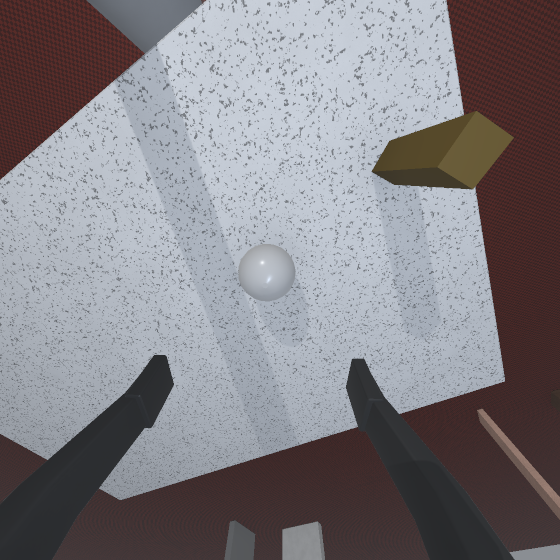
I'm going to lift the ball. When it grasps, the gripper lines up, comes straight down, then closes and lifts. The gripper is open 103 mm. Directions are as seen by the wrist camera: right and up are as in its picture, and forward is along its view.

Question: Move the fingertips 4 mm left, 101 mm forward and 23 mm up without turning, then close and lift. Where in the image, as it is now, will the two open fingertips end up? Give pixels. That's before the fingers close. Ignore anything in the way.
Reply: (215, 308) and (313, 310)

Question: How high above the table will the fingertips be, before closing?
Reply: 38 mm

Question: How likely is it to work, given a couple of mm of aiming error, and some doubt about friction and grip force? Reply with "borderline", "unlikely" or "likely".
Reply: unlikely

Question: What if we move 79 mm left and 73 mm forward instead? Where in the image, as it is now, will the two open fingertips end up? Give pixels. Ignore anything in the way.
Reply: (124, 337) and (237, 339)

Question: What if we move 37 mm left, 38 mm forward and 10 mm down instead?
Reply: (146, 363) and (283, 365)

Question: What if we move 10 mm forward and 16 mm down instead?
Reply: (178, 389) and (343, 391)
